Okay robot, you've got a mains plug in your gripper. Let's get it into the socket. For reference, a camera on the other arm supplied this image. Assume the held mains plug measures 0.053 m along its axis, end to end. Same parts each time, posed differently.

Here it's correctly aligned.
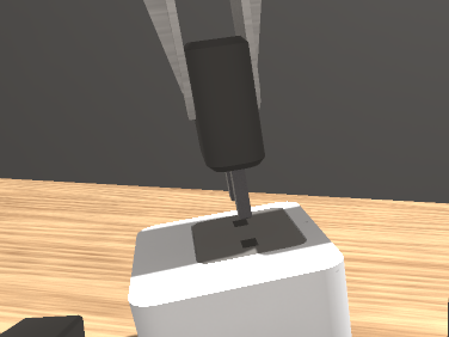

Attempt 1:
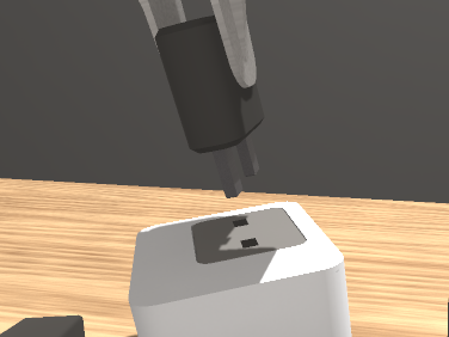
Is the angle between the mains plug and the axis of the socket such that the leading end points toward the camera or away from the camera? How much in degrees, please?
Away, 1°
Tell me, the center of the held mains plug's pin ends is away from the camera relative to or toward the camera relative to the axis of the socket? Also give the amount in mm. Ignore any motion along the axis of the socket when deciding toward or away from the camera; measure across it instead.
Away, 6 mm
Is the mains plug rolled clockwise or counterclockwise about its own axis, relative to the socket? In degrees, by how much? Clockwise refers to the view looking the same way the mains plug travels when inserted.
Clockwise, 24°
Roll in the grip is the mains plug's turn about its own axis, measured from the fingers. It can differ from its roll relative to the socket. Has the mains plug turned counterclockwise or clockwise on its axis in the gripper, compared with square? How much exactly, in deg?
0°
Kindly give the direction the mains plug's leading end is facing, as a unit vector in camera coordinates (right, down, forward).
[0.23, 0.89, 0.38]

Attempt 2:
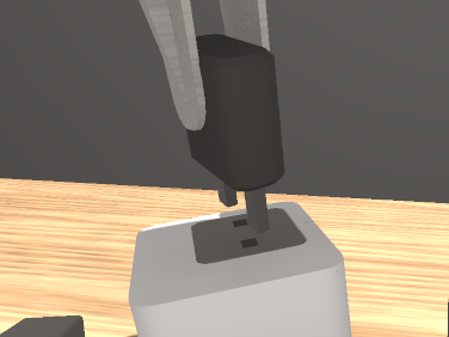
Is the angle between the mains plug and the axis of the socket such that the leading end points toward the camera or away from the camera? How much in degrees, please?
Away, 10°
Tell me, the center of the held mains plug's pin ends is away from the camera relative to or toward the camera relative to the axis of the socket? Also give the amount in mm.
Toward, 7 mm
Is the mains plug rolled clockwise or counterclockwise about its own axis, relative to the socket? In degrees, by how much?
Counterclockwise, 17°
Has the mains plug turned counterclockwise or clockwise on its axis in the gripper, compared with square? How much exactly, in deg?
0°
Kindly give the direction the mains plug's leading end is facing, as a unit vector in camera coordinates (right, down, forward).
[0.07, 0.85, 0.52]

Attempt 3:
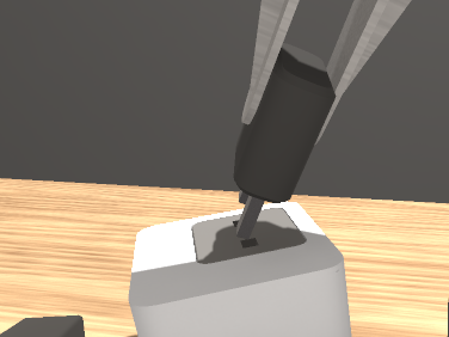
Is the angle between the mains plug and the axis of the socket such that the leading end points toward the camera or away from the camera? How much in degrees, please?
Away, 15°
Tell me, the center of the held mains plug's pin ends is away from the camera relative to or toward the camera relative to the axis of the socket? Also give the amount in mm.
Toward, 4 mm
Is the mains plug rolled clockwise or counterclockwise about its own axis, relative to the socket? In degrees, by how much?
Clockwise, 8°
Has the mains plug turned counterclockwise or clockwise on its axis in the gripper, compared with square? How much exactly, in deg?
0°
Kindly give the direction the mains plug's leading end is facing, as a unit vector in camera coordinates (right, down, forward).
[-0.38, 0.79, 0.48]

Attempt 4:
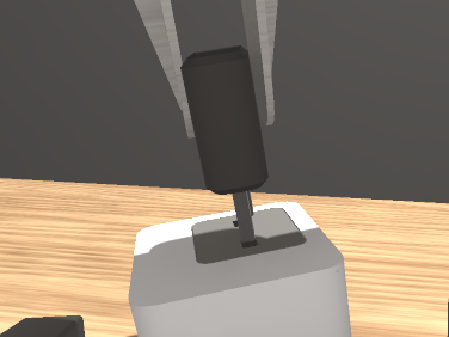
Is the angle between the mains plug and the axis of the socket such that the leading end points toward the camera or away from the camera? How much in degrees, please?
Away, 2°
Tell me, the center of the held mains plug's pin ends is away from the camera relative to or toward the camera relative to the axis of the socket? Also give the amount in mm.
Toward, 11 mm
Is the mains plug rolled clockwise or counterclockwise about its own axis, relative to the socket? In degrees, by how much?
Clockwise, 8°
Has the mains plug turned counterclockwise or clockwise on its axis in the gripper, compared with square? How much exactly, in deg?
Clockwise, 8°
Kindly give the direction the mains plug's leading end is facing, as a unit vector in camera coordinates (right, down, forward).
[0.14, 0.91, 0.40]
